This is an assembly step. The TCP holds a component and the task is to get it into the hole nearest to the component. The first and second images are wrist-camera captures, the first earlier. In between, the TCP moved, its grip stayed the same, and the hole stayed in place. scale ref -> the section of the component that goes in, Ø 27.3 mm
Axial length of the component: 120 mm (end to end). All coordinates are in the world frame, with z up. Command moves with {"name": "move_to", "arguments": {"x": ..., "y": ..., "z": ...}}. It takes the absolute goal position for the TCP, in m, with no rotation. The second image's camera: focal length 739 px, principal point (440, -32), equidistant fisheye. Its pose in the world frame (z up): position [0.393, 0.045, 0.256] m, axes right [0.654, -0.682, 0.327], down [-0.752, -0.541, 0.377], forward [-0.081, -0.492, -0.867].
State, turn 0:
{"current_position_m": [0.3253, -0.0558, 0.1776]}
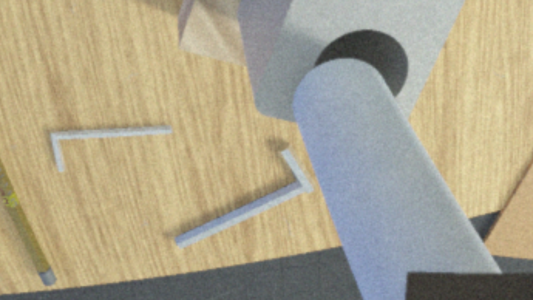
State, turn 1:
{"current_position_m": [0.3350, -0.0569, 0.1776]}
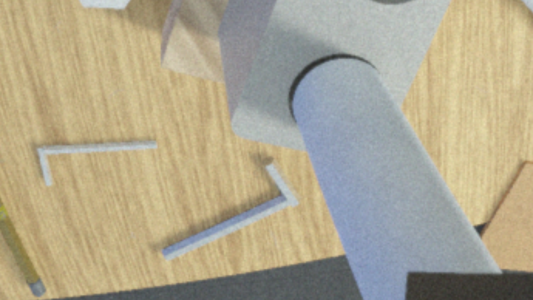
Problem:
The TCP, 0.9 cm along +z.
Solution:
{"name": "move_to", "arguments": {"x": 0.3350, "y": -0.0569, "z": 0.1866}}
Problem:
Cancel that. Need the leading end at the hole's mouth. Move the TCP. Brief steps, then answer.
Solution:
Now at [0.3350, -0.0569, 0.1776]
Move by [0.0001, 0.0010, -0.0006]
x: 0.3350 + 0.0001 = 0.3351
y: -0.0569 + 0.0010 = -0.0559
z: 0.1776 - 0.0006 = 0.1770
Answer: {"name": "move_to", "arguments": {"x": 0.3351, "y": -0.0559, "z": 0.1770}}
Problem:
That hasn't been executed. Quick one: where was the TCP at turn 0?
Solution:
[0.3253, -0.0558, 0.1776]
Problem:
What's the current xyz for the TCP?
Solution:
[0.3350, -0.0569, 0.1776]
